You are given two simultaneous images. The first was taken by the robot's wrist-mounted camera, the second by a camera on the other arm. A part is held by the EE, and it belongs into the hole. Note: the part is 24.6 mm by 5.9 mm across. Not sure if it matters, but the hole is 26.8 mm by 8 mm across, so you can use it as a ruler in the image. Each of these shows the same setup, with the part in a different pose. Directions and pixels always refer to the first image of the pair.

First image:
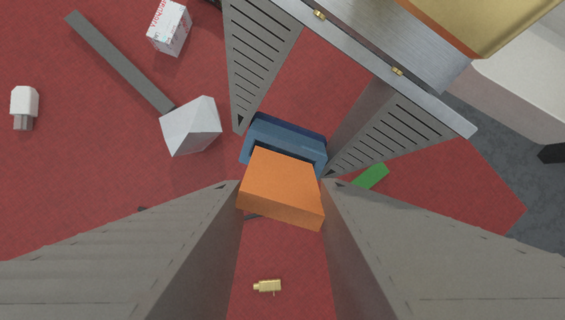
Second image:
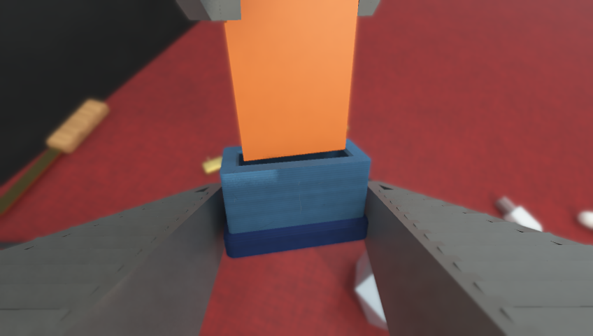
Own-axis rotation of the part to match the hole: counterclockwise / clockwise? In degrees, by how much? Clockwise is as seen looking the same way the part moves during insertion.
Clockwise, 1°
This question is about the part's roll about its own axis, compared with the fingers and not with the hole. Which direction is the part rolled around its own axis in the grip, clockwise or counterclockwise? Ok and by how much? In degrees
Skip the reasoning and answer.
Clockwise, 21°
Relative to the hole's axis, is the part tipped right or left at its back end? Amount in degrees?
Right, 3°
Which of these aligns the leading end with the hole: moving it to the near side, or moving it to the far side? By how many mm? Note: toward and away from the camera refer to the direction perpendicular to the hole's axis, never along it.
Near side, 0.3 mm
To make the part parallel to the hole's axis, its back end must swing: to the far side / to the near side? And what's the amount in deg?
Far side, 5°
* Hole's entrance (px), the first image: x=282, y=159

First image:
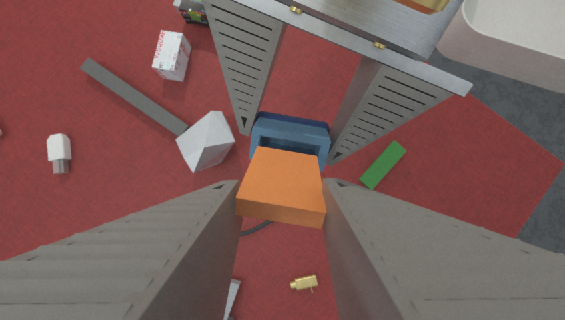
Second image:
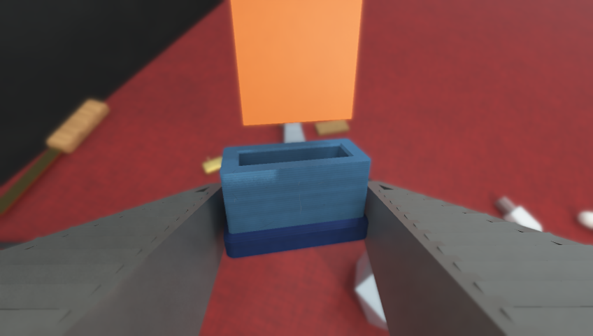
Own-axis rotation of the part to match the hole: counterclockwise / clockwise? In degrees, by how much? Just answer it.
0°
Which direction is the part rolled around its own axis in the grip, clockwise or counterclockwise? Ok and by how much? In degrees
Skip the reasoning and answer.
Clockwise, 10°
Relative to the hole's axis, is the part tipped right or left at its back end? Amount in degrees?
0°
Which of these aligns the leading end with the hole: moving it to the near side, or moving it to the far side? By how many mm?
Far side, 0.2 mm
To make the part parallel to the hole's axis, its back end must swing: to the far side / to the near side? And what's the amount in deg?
0°
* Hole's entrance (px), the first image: x=288, y=149

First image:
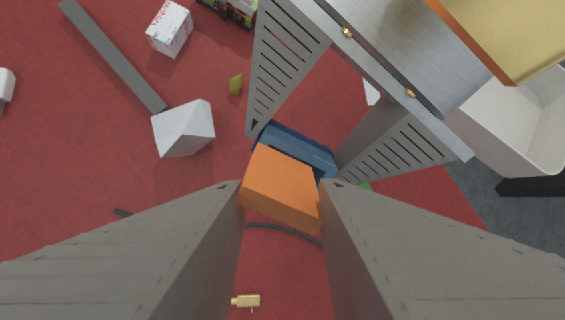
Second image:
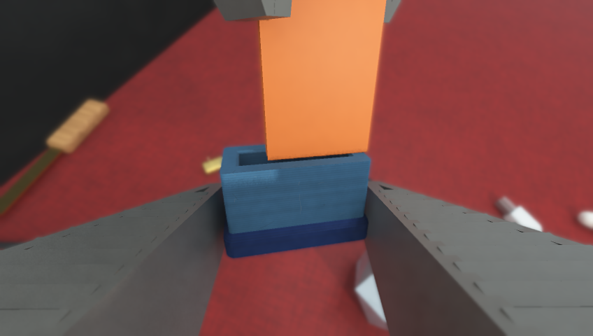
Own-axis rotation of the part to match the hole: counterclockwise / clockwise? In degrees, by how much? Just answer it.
0°
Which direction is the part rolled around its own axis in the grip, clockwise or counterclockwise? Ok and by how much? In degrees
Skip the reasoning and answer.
Clockwise, 28°
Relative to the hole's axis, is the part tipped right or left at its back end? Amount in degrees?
0°
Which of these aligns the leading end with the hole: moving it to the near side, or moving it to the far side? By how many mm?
Far side, 3.2 mm
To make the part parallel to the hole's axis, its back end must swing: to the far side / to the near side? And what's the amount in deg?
0°
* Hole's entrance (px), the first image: x=293, y=167

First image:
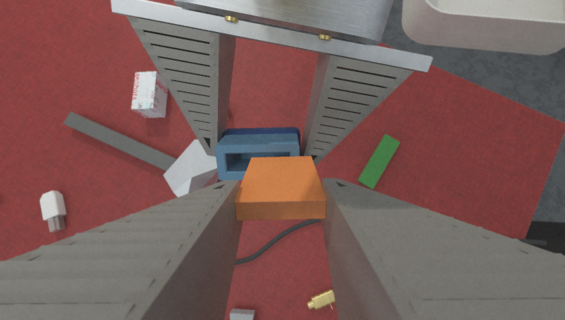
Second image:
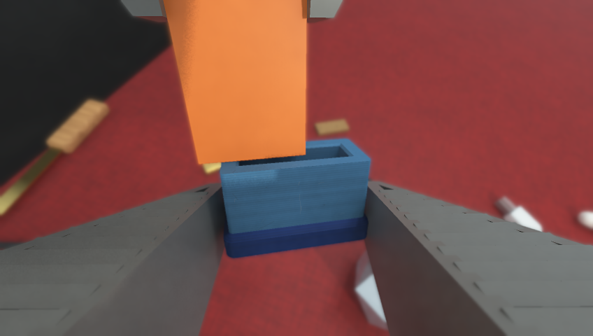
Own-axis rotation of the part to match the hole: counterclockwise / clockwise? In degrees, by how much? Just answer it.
0°
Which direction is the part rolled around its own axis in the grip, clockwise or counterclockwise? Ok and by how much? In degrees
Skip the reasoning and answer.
0°
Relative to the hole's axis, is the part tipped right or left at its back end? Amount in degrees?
0°
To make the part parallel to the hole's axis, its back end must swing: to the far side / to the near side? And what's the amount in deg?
Far side, 2°
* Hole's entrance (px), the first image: x=257, y=162

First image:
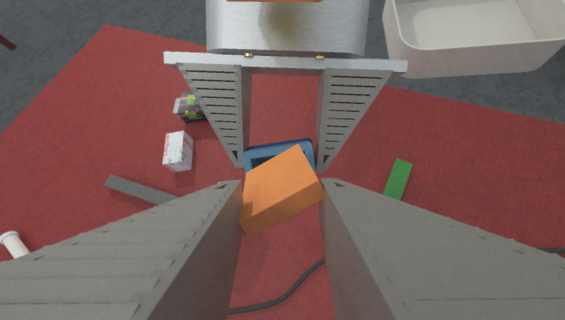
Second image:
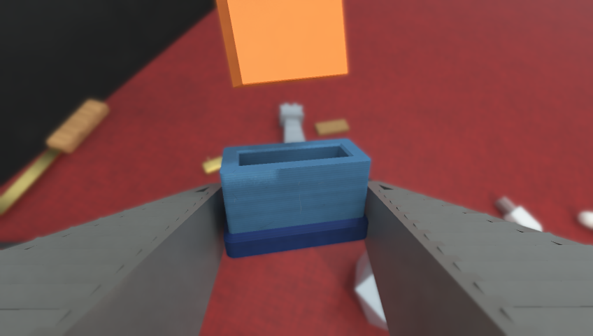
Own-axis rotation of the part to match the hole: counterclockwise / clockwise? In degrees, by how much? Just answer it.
Clockwise, 21°
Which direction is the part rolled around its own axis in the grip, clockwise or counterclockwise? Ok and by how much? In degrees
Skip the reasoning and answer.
Counterclockwise, 28°
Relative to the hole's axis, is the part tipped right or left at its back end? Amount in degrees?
Right, 7°
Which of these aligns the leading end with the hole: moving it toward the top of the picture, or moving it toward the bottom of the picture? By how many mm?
Down, 2.4 mm
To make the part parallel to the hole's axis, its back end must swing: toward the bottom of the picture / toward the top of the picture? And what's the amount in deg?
Up, 11°
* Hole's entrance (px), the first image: x=278, y=163

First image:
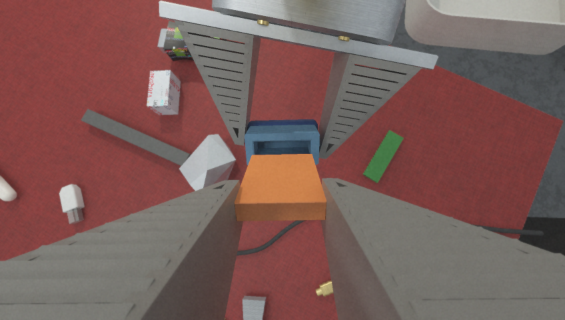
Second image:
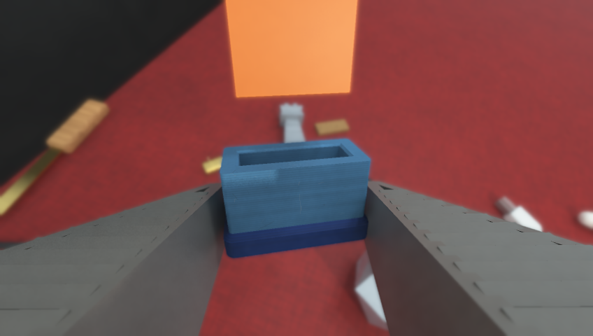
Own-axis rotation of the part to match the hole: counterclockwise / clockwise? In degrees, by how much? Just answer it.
0°
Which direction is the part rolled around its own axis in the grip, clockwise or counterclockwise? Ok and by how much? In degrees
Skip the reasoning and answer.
0°
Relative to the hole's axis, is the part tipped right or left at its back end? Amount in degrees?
0°
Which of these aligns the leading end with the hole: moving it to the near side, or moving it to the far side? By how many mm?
0.0 mm
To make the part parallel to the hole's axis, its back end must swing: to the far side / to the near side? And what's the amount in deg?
0°
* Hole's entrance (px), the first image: x=282, y=149
